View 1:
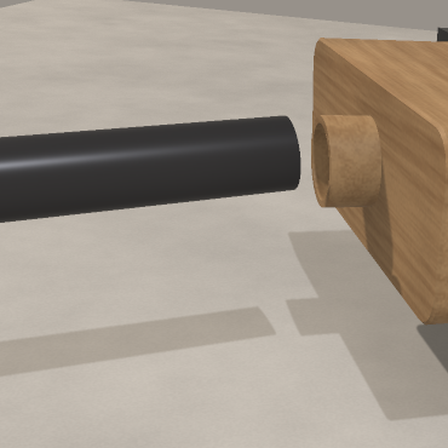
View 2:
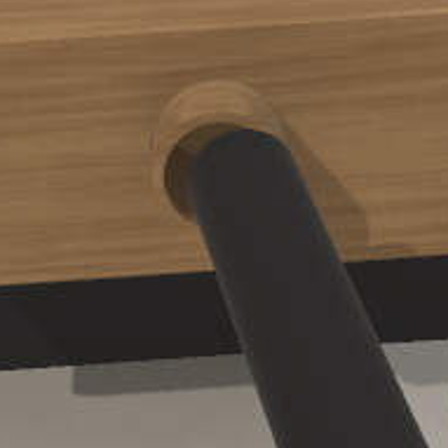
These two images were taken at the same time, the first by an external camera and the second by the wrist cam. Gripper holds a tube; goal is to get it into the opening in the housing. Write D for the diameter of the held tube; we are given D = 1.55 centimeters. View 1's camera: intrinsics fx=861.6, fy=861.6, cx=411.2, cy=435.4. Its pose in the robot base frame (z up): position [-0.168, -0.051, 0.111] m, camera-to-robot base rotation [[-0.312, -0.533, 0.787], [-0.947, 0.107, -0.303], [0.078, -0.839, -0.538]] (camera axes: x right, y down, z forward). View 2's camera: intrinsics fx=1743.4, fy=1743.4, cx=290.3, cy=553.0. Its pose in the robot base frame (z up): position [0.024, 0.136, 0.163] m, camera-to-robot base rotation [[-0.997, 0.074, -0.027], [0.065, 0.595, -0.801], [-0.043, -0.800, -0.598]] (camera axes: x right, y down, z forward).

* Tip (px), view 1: [288, 153]
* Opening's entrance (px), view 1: [320, 162]
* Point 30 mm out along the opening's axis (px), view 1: [183, 163]
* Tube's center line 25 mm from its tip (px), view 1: [173, 164]
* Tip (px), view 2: [242, 181]
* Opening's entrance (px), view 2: [221, 177]
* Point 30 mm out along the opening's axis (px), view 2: [229, 275]
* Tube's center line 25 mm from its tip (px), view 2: [278, 269]
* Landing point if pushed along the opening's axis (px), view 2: [240, 157]
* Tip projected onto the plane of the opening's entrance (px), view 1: [323, 153]
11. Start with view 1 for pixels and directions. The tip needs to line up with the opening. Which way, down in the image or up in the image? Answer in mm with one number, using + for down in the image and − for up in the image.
2
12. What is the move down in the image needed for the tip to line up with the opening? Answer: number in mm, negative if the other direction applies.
2
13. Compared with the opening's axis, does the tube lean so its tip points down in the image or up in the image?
Up
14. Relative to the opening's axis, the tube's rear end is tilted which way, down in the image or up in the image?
Down
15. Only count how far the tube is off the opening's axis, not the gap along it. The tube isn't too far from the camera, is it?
No, it isn't.
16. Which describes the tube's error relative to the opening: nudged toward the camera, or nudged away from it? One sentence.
It's nudged toward the camera.
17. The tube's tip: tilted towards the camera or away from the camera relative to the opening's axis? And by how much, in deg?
7° away
